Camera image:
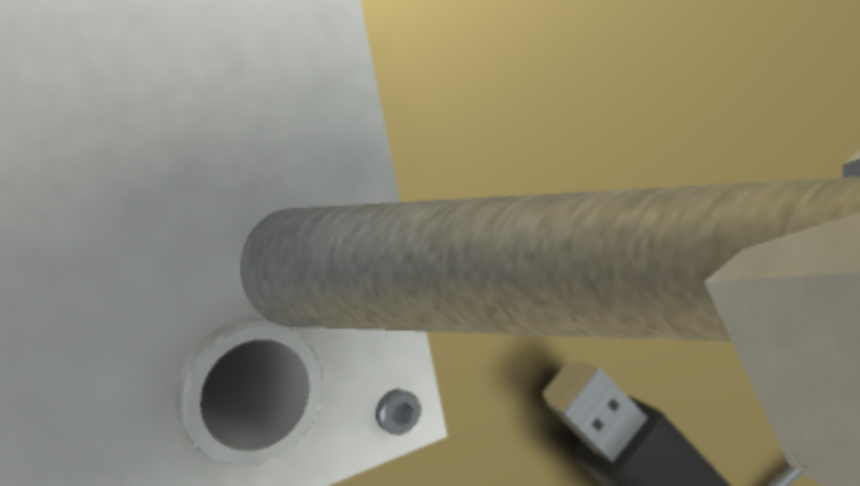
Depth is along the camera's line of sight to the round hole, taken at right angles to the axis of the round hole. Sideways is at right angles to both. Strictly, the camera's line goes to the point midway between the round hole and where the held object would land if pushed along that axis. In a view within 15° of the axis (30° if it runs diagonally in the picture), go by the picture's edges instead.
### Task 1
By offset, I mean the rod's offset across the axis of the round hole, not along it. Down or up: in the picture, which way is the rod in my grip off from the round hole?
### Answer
up
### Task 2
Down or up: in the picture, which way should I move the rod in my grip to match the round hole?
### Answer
down
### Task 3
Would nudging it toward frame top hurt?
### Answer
Yes
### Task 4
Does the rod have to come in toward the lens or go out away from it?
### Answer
out
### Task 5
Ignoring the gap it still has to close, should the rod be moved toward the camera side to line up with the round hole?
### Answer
No
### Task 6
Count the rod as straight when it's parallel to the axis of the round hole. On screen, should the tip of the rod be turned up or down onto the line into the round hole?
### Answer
up
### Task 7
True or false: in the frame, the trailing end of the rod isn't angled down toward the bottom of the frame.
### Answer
True
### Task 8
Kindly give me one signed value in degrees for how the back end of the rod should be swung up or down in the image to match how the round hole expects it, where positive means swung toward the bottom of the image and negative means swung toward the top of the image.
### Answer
+14°
